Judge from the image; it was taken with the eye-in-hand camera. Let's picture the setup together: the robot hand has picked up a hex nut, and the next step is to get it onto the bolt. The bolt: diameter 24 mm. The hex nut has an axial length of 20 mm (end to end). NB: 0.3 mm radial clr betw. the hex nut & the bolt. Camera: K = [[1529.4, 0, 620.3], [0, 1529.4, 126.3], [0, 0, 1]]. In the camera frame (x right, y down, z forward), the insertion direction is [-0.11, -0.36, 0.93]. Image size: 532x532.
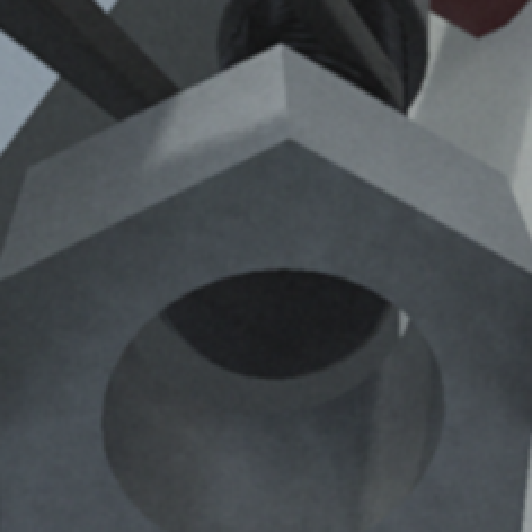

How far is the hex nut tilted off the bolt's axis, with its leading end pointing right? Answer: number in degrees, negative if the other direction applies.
-7
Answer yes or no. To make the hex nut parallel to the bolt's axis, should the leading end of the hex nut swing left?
no
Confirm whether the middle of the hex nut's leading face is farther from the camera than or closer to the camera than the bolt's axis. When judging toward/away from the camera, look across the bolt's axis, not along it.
closer
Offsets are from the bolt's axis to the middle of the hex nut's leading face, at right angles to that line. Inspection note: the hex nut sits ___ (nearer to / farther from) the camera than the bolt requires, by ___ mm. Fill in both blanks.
Nearer to, 6 mm
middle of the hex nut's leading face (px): (271, 289)
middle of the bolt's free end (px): (274, 276)
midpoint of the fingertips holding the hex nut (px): (281, 324)
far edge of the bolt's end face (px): (252, 375)
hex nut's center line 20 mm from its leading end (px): (277, 415)
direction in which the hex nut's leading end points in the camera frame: [-0.23, -0.37, 0.90]
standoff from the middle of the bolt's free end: 13 mm
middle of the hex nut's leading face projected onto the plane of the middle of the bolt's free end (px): (285, 224)
